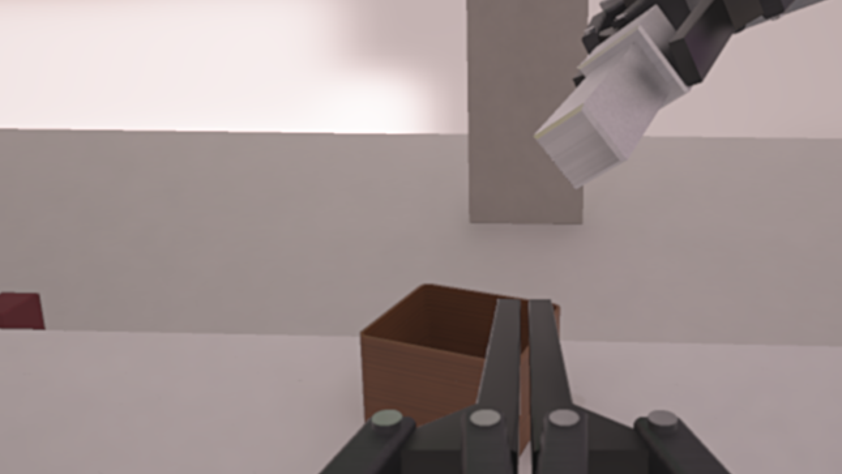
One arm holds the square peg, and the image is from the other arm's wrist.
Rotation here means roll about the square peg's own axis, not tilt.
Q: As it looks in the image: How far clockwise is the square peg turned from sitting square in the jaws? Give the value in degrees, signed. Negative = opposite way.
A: -13
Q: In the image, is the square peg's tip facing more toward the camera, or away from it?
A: Toward
